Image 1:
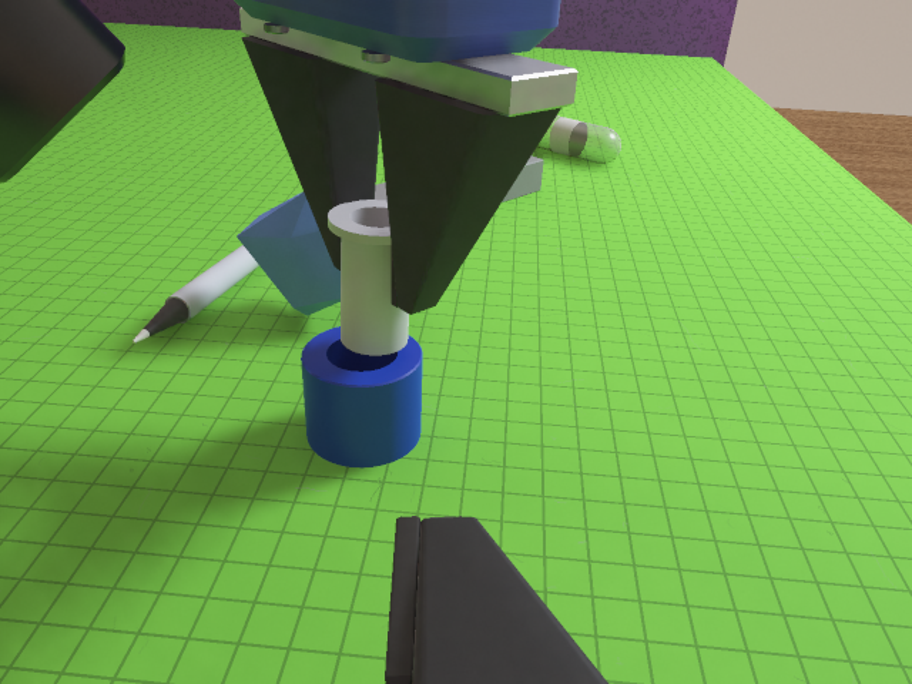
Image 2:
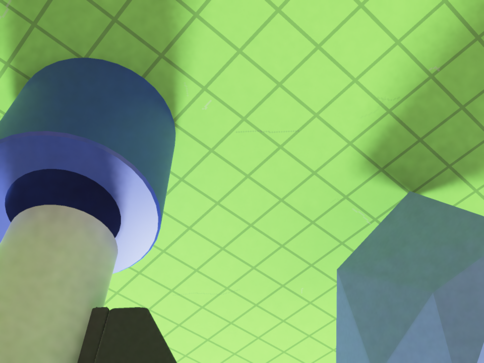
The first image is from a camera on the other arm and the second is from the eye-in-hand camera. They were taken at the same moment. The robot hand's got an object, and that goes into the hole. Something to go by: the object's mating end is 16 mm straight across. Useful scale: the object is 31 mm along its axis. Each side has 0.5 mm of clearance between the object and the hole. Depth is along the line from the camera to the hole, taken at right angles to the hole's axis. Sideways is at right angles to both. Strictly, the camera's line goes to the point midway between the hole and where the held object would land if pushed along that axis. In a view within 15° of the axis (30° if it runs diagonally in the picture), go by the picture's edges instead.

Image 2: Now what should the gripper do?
Swing the object's rear end 2 degrees towards the camera, pivoting on its tip. Shift the object 1.6 mm left and 3.1 mm towards the camera. Then guide it straight in.
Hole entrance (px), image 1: (362, 352)
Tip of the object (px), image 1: (374, 337)
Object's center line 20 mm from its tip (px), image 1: (376, 261)
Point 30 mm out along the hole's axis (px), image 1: (359, 234)
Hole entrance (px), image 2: (63, 214)
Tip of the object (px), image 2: (63, 244)
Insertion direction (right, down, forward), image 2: [-0.01, -0.61, 0.79]
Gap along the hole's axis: 2.9 mm
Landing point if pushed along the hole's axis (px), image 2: (68, 231)
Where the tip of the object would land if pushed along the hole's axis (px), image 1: (374, 348)
